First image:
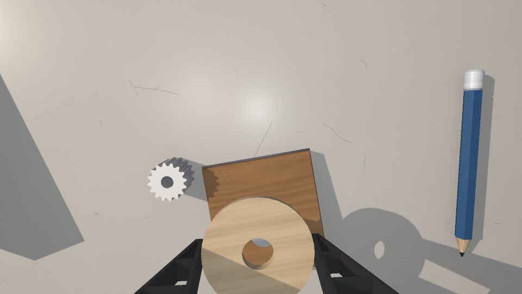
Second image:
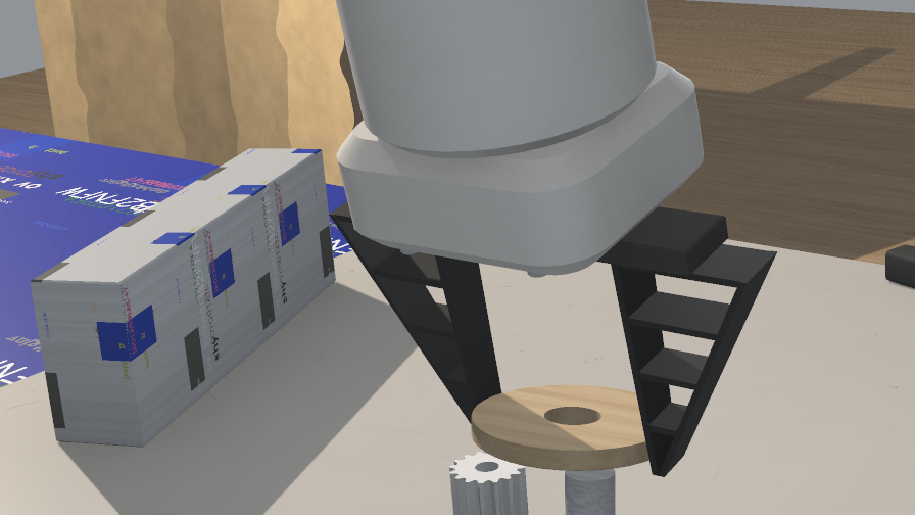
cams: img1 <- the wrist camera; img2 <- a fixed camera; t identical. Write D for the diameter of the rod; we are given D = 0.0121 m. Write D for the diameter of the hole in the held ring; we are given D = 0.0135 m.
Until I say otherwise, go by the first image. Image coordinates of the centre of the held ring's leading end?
(257, 249)
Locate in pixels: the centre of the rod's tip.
(263, 234)
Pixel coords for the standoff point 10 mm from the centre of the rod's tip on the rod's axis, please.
(263, 241)
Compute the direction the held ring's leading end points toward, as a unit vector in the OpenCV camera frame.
[-0.03, -0.03, 1.00]
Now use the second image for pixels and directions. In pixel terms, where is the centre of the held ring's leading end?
(572, 435)
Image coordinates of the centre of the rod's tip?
(589, 472)
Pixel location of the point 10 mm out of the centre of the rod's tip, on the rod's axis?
(589, 432)
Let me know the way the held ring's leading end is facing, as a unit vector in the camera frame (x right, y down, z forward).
[0.01, 0.97, 0.23]
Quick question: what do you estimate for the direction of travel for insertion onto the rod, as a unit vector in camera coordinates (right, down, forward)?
[0.03, 0.98, 0.21]
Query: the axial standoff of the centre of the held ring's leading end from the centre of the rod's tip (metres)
0.0097
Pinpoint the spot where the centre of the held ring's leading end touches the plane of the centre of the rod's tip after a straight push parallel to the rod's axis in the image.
(572, 474)
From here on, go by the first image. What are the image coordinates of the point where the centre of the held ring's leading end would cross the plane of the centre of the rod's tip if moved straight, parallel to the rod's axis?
(258, 241)
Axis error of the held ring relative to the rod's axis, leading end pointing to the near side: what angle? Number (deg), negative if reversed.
0
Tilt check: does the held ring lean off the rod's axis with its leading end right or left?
Left
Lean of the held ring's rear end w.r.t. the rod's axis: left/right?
Right
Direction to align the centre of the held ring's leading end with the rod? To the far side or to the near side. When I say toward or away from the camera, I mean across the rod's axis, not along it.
Near side
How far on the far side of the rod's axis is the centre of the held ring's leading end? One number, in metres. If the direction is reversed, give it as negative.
0.0036
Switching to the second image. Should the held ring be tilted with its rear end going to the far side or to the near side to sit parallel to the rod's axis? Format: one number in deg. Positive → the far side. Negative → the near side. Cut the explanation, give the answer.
1
